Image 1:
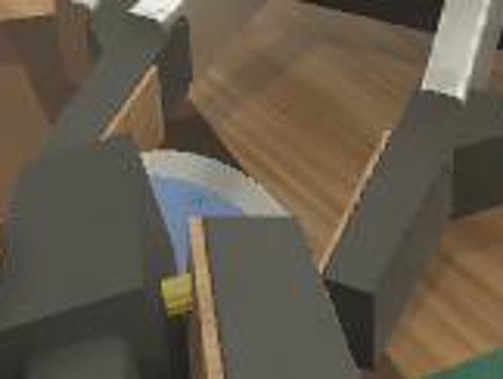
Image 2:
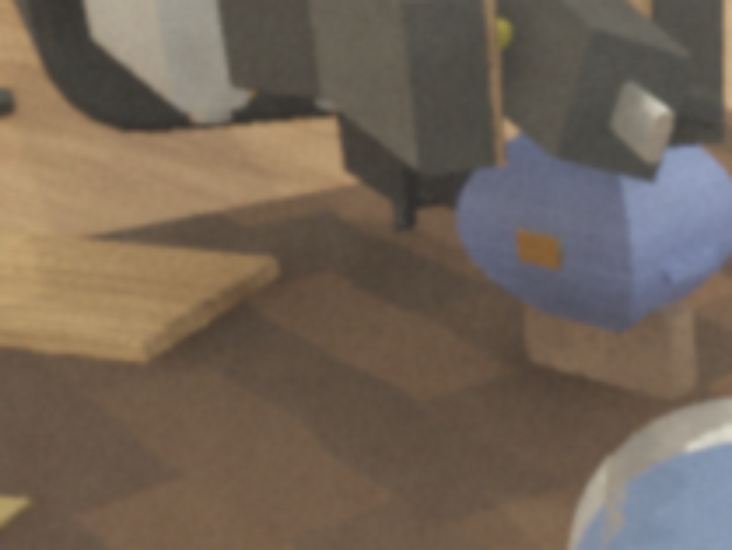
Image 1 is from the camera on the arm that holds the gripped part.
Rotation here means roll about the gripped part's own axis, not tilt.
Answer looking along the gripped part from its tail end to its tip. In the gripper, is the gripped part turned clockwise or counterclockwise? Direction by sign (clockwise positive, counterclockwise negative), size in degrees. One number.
-19
